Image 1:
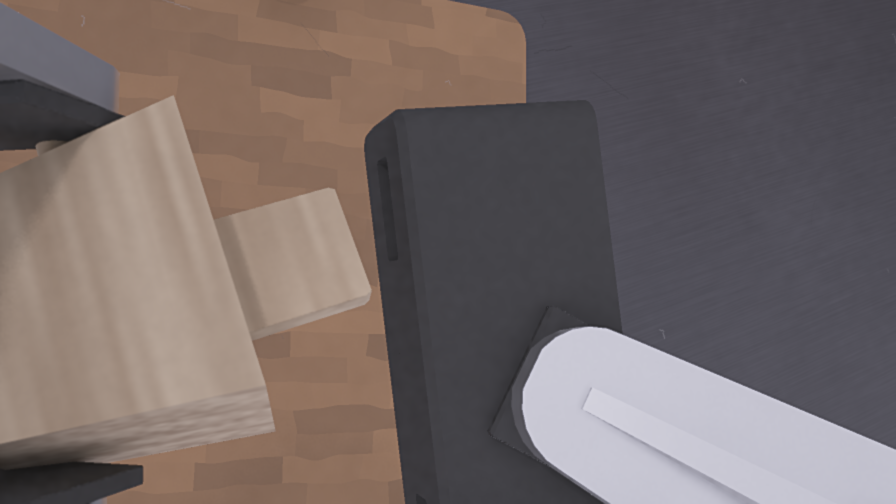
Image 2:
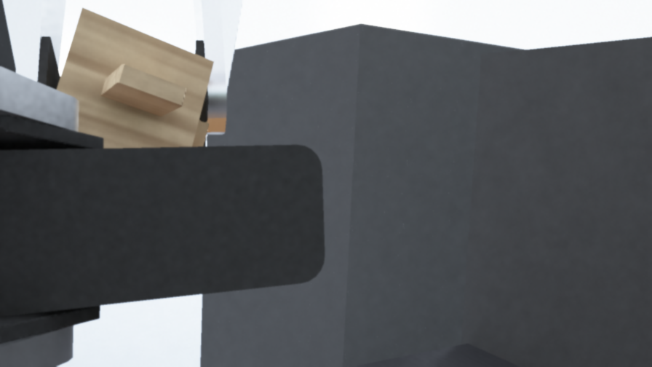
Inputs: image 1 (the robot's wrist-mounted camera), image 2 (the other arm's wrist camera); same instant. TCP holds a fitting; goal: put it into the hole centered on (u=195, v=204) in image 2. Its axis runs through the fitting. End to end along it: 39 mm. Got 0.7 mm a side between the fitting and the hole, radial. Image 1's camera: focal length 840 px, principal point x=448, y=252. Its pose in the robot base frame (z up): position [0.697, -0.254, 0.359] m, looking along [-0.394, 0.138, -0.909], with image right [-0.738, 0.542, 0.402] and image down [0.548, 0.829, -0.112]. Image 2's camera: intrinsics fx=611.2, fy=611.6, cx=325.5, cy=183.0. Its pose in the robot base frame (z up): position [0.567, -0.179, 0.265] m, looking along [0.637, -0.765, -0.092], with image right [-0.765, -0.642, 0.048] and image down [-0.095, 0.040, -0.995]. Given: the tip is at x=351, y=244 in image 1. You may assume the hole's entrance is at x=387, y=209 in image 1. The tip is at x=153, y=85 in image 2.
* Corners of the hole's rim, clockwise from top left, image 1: x=376, y=161, x=386, y=155, x=398, y=260, x=388, y=261
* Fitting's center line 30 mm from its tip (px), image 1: x=66, y=330
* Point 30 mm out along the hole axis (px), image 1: x=160, y=230
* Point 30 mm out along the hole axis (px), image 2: x=171, y=197
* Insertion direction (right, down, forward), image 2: [0.38, 0.02, -0.93]
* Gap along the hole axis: 10.9 mm
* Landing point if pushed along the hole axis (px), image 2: x=161, y=77
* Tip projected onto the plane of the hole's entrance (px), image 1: x=445, y=234
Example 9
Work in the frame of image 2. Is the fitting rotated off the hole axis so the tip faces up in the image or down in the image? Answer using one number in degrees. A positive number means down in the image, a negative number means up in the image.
-5
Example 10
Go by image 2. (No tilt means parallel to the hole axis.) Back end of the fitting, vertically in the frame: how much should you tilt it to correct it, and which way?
5°, up
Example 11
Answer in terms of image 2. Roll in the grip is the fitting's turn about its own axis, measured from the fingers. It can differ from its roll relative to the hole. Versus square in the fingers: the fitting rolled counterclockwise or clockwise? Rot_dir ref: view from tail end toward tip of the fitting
Counterclockwise
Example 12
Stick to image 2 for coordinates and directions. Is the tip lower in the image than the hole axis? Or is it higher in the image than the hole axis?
Higher
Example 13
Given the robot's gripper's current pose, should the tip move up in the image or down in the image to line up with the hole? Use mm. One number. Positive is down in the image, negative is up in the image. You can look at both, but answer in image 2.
22.1
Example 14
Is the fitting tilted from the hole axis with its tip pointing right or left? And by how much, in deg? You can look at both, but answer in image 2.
Right, 10 degrees
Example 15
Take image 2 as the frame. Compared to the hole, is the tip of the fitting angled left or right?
Right.
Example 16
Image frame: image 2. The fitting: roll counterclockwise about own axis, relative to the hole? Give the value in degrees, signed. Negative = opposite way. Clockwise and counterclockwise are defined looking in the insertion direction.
18
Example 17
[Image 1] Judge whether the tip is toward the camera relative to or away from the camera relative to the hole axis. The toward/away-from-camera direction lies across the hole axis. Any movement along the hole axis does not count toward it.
Toward
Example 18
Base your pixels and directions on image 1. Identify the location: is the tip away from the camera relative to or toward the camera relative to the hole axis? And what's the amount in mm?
Toward, 22.6 mm
